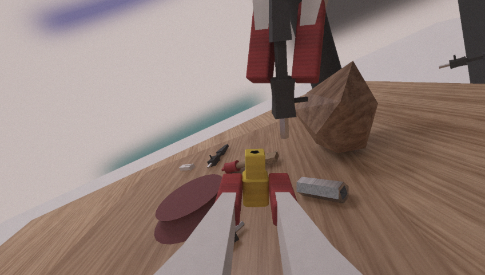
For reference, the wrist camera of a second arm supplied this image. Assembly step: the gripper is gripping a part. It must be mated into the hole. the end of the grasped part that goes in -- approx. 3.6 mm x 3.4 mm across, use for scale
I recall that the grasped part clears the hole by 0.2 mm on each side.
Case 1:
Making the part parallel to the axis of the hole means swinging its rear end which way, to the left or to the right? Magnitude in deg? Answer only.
4° right
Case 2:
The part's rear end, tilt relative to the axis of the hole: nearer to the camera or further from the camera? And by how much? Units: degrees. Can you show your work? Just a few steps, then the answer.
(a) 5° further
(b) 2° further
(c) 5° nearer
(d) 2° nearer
If it were straight, the part would be seen about 73° from end-on
It's seen about 68° from end-on
Its rear end leans 73 - 68 = 5° nearer to the camera, so its leading end points further from the camera
Answer: c
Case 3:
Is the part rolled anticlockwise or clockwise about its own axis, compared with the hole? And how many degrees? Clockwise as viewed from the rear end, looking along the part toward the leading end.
Hard to tell from this view: somewhere between 41° clockwise and 12° anticlockwise. I'd look again from closer, or from another side.
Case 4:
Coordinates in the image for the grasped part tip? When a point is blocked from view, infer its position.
[284, 137]
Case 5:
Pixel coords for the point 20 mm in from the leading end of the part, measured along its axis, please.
[282, 89]
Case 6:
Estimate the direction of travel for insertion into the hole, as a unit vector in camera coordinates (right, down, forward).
[0.03, 0.95, 0.30]
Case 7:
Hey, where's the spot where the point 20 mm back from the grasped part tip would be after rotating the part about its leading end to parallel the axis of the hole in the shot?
[285, 88]
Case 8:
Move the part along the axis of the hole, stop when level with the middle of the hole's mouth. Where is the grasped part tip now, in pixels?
[284, 154]
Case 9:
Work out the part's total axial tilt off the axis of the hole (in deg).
6
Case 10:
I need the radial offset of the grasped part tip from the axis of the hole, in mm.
12.7
